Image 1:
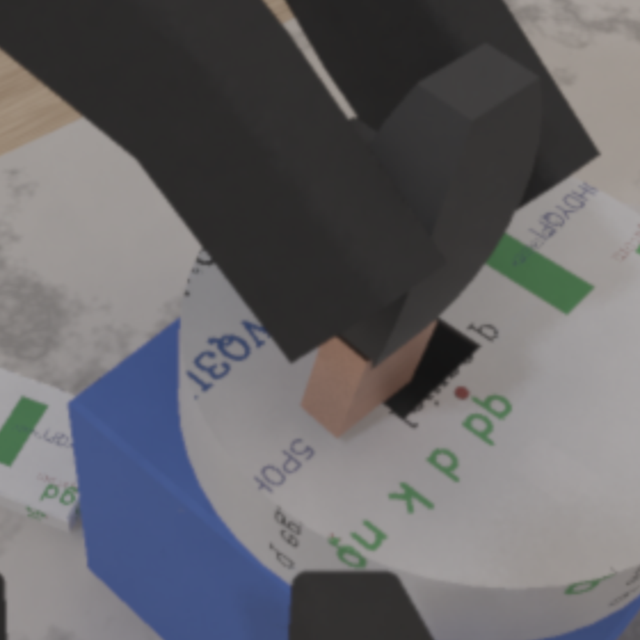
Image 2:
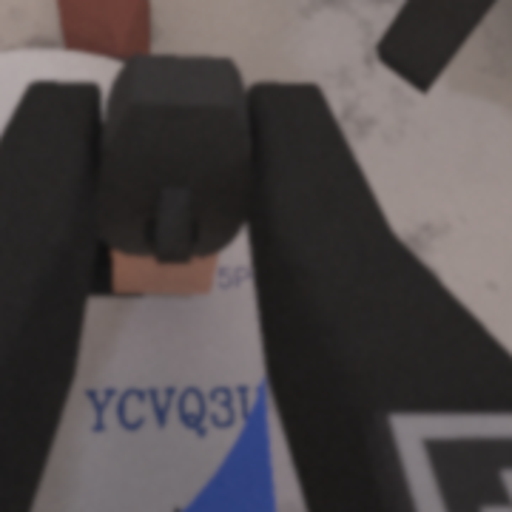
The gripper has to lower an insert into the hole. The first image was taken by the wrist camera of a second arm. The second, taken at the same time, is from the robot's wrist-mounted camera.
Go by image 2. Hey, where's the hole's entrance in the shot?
[87, 265]
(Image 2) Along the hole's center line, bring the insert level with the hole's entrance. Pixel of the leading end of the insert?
[161, 277]
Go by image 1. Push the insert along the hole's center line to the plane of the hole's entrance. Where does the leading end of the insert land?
[352, 403]
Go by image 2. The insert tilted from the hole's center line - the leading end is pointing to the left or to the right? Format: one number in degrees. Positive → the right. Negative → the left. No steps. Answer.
4
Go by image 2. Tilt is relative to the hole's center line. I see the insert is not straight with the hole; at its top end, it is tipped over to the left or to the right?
It is tipped to the left.
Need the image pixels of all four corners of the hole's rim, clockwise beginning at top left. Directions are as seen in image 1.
[353, 379], [428, 312], [477, 345], [404, 416]
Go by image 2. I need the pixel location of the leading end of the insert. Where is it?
[162, 272]
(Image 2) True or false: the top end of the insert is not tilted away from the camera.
False
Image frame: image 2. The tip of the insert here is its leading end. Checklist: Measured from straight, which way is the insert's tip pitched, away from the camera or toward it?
The tip is pitched 3° toward the camera.
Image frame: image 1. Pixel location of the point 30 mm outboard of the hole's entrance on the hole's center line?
[465, 203]
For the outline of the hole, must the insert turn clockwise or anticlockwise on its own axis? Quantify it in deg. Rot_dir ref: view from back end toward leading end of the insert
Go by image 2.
2 degrees anticlockwise
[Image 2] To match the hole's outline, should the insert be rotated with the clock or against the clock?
against
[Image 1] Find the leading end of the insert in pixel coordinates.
[354, 395]
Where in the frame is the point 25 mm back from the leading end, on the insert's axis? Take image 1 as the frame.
[405, 267]
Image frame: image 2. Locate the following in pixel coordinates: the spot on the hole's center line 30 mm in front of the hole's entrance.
[94, 182]
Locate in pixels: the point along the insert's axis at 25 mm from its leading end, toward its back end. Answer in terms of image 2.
[170, 195]
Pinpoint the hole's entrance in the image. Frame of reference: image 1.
[416, 362]
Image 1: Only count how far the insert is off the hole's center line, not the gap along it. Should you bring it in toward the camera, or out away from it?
Out away from it
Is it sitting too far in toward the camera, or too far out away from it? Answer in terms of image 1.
Too far in toward the camera
